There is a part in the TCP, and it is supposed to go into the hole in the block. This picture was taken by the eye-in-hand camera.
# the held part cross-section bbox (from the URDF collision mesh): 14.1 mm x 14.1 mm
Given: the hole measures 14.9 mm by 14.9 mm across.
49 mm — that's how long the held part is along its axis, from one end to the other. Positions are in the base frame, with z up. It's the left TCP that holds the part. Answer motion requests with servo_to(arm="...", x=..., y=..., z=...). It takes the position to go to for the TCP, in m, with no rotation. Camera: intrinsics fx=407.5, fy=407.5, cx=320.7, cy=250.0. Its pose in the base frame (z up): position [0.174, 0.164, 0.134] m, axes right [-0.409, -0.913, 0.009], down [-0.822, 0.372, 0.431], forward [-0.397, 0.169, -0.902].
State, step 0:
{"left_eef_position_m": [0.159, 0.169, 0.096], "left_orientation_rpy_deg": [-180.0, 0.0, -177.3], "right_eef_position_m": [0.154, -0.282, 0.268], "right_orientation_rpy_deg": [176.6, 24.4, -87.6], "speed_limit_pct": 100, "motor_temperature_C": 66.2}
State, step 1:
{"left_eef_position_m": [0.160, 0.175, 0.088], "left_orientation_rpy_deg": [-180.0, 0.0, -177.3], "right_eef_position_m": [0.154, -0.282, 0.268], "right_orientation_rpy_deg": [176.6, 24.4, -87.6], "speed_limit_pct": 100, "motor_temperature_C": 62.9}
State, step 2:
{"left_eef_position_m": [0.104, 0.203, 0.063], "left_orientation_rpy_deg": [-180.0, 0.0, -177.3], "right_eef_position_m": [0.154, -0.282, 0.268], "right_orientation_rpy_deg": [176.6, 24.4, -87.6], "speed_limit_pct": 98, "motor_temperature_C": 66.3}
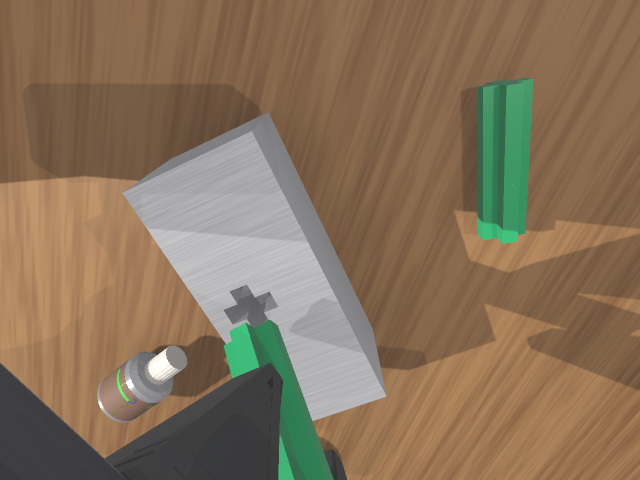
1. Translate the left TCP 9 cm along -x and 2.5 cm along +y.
servo_to(arm="left", x=0.014, y=0.228, z=0.063)
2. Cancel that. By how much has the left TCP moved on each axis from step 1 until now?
[-0.056, 0.028, -0.025]
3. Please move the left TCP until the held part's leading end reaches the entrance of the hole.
servo_to(arm="left", x=0.106, y=0.204, z=0.052)
